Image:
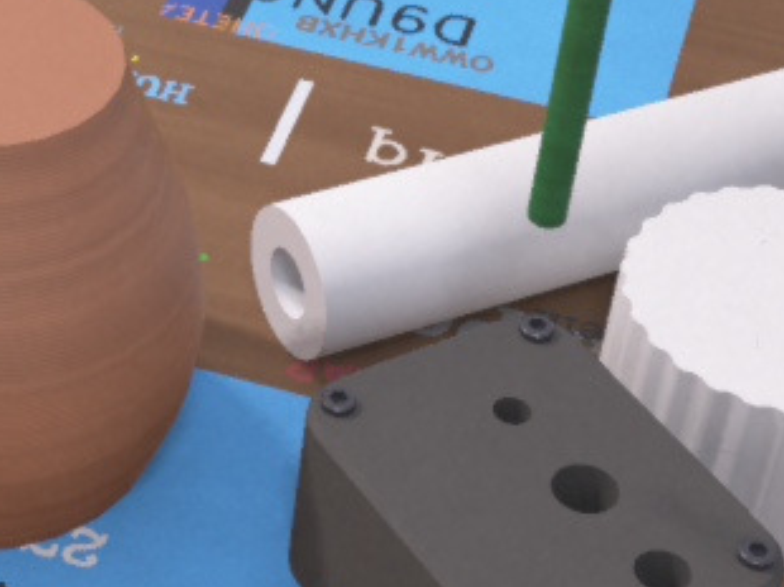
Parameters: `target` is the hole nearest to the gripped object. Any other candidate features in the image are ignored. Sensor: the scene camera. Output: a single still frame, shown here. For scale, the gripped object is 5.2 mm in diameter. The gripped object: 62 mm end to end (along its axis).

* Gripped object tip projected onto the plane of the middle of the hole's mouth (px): [507, 410]
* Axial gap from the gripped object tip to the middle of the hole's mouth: 34 mm
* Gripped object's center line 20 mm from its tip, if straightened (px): [571, 92]
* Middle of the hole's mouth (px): [512, 410]
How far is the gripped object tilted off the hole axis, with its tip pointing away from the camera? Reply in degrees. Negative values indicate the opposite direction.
0
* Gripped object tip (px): [546, 217]
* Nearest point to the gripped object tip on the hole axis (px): [551, 217]
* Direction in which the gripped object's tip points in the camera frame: [-0.06, 0.75, 0.66]
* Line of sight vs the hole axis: 47 degrees
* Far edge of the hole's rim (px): [514, 397]
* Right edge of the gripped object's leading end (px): [566, 221]
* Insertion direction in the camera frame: [-0.06, 0.75, 0.66]
